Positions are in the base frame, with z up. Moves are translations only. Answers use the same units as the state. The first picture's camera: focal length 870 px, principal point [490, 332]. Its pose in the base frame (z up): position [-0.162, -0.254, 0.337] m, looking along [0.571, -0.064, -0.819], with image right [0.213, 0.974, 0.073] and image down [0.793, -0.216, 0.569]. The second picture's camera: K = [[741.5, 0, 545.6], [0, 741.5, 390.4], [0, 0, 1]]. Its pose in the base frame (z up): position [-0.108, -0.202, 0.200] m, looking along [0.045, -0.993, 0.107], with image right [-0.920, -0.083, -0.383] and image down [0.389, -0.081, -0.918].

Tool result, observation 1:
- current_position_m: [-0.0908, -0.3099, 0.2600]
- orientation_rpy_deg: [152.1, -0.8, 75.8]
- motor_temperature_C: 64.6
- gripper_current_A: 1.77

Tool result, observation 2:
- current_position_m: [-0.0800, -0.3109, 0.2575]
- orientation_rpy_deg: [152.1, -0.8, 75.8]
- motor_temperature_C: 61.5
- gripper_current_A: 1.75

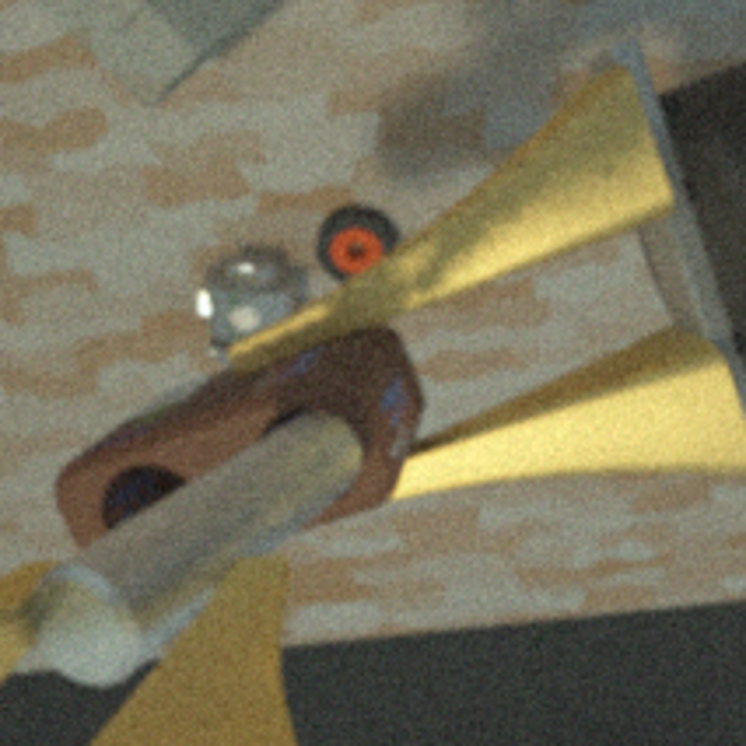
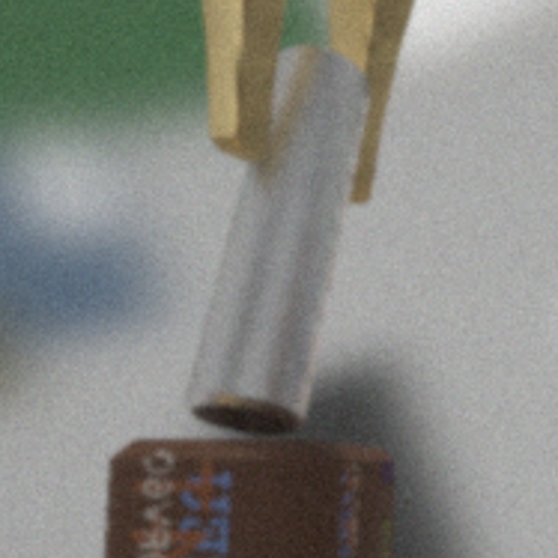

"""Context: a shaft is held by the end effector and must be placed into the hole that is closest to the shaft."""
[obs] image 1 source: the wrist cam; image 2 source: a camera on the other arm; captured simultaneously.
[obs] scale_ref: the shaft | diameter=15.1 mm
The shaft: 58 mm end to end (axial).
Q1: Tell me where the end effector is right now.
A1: [-0.0800, -0.3109, 0.2575]
